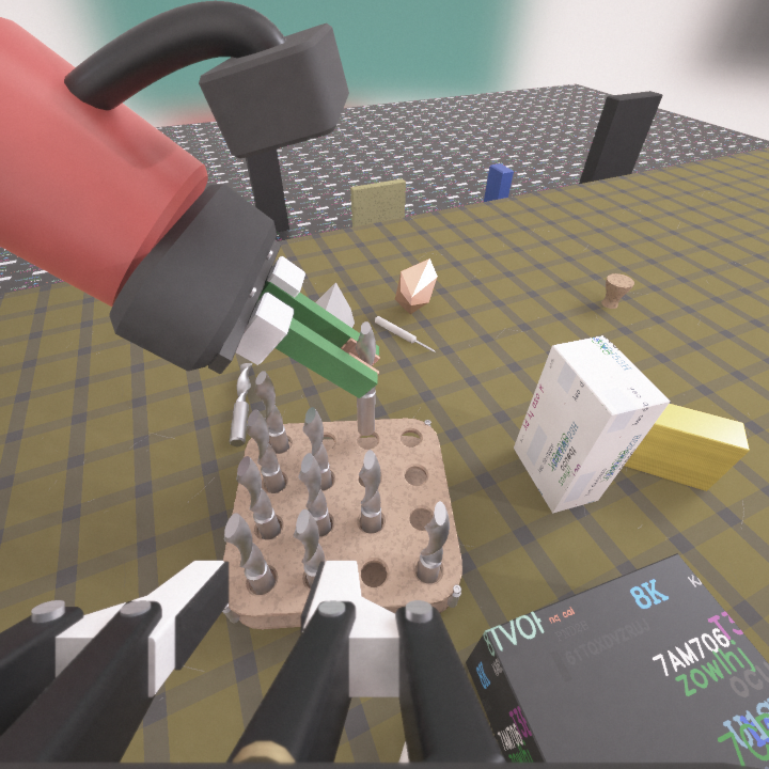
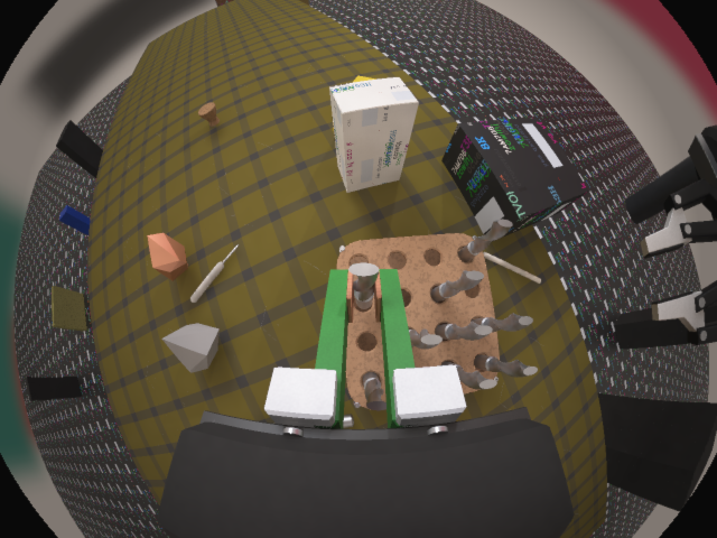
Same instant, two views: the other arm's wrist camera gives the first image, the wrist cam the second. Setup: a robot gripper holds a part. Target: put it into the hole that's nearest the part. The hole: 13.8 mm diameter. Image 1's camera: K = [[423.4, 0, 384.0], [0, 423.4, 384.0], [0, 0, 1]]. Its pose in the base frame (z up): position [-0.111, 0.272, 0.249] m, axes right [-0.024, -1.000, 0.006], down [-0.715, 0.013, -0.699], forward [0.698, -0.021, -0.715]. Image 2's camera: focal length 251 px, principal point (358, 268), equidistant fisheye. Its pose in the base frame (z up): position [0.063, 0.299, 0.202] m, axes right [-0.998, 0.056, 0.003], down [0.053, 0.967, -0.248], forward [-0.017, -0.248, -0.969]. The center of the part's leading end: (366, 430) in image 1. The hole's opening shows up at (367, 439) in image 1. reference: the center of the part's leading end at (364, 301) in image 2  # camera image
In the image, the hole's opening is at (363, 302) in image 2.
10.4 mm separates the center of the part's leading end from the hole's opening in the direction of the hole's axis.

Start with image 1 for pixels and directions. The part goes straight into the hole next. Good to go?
Yes. It's lined up and straight, so slide it straight in.
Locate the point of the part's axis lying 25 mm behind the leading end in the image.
(366, 403)
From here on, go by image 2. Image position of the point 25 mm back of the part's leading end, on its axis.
(364, 295)
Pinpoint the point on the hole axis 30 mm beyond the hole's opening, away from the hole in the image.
(364, 296)
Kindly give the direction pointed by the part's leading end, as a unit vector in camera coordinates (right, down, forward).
[0.02, 0.27, 0.96]
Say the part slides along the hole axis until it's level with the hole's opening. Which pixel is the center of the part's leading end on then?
(363, 303)
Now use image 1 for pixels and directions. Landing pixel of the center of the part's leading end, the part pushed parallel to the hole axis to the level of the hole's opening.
(366, 440)
